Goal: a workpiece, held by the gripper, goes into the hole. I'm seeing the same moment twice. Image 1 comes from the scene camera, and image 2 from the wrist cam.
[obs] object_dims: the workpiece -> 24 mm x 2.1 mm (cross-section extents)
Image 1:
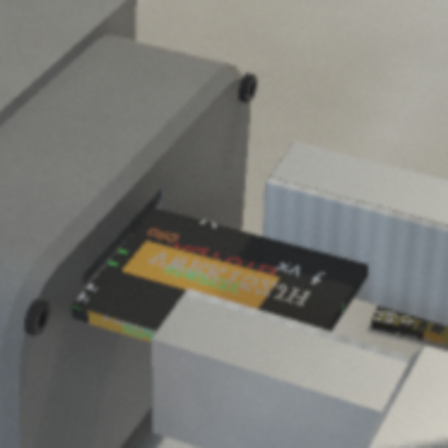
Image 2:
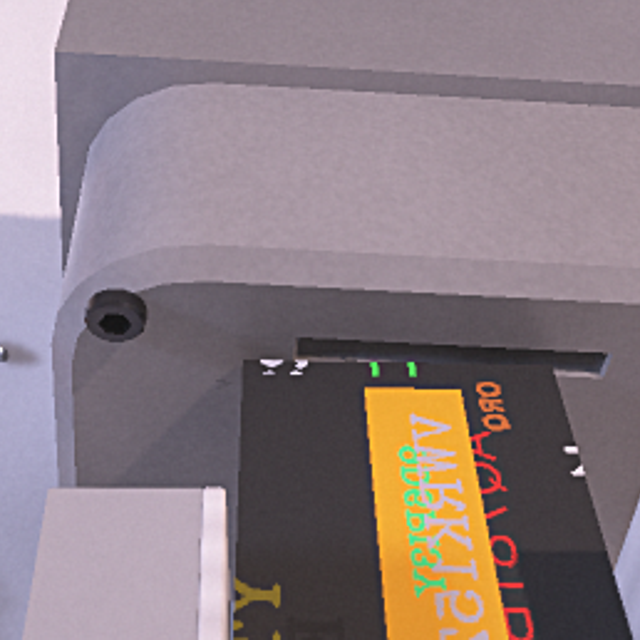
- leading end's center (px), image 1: (113, 260)
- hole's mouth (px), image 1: (124, 237)
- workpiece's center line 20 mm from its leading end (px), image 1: (248, 299)
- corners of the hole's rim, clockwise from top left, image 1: (162, 188), (162, 203), (84, 290), (84, 274)
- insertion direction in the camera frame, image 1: [-0.88, -0.26, 0.41]
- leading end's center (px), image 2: (395, 369)
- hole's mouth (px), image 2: (451, 358)
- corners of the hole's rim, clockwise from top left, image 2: (299, 339), (609, 355), (600, 375), (295, 360)
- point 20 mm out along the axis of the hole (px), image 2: (507, 619)
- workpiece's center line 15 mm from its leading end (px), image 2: (418, 550)
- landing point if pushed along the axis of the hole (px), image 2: (394, 364)
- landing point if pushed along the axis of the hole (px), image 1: (110, 259)

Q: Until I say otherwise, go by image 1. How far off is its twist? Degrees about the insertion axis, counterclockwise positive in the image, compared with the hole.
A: +5

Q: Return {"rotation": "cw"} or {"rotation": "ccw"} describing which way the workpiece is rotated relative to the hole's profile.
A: {"rotation": "ccw"}

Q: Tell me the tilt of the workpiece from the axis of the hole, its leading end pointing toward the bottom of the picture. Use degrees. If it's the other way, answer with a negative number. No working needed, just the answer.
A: +1

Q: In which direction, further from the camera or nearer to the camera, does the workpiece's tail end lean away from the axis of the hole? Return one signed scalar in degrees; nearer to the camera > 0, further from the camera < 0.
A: +3

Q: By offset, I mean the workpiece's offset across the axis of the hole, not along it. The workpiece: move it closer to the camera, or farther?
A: Farther

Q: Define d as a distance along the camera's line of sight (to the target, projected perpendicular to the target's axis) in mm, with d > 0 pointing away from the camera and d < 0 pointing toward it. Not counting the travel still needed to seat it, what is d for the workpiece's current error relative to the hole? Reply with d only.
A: -2.8

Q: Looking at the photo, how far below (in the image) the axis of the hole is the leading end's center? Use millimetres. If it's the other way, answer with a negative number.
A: +3.5

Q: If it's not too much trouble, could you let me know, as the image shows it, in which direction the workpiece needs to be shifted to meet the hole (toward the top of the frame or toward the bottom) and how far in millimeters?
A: Toward the top of the frame, 3.5 mm

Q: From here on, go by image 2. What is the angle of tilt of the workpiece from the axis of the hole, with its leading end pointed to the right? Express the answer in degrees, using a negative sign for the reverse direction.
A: +1

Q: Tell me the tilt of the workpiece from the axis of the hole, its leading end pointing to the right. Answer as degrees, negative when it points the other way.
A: +1
